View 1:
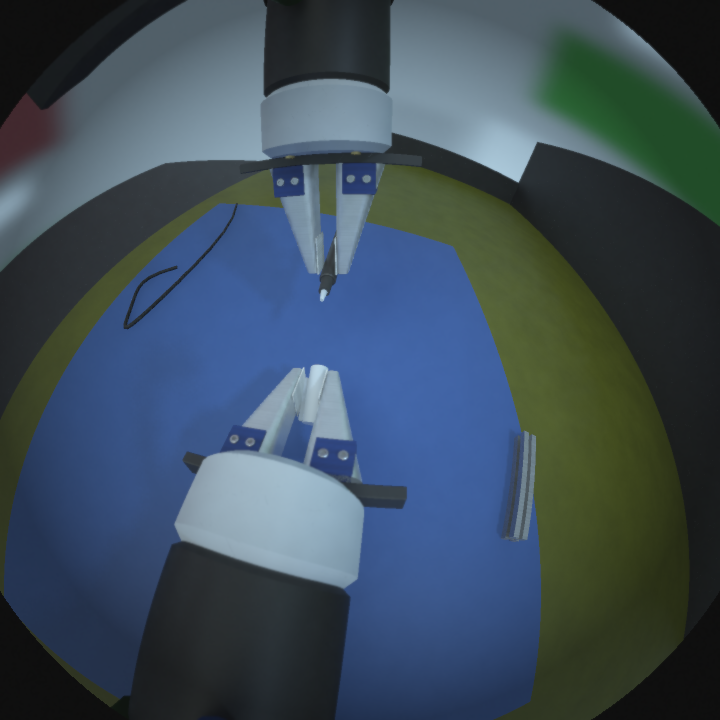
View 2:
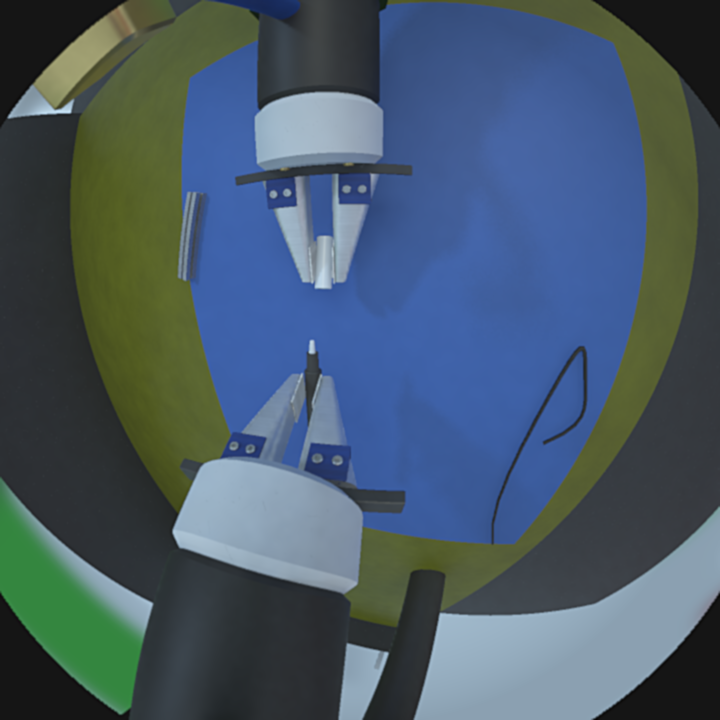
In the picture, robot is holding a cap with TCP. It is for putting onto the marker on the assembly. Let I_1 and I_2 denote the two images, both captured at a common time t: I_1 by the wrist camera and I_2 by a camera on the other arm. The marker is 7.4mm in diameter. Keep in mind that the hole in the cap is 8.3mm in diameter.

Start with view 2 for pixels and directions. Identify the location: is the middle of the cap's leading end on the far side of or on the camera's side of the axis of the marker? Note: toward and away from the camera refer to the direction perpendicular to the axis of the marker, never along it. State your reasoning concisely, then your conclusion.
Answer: View 2: leading end at (323, 288), marker at (312, 340)
View 1: leading end at (319, 368), marker at (321, 300)
Let g be the gap along the axis, d the offset away from view 2's camera, and s the offset to the right in view 2
s ≈ 6.8 mm
In view 2 it looks 33.1 mm out along the axis: 0.96 g + 0.29 d - 0.01 s = 33.1
In view 1 it looks 9.3 mm across the axis (right is positive): 0.51 d - 0.86 s = 9.3
Solving: g = 25.6 mm, d = 29.7 mm
Answer: Far side
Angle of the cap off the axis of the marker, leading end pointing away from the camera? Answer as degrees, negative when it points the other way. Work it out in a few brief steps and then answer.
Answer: If it were straight, the cap would be seen about 84° from end-on
It's seen about 94° from end-on
Its tail end leans 94 - 84 = 10° away from the camera, so its leading end points towards the camera
Answer: -10
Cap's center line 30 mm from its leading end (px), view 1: (312, 417)
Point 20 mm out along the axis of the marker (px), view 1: (314, 326)
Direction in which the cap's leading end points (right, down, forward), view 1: [0.09, -0.91, 0.42]
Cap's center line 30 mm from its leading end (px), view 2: (324, 243)
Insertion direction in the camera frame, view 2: [-0.03, 0.93, 0.35]
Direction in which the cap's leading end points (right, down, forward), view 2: [-0.03, 0.98, 0.20]
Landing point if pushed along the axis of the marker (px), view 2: (323, 327)
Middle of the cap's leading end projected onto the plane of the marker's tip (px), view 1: (327, 334)
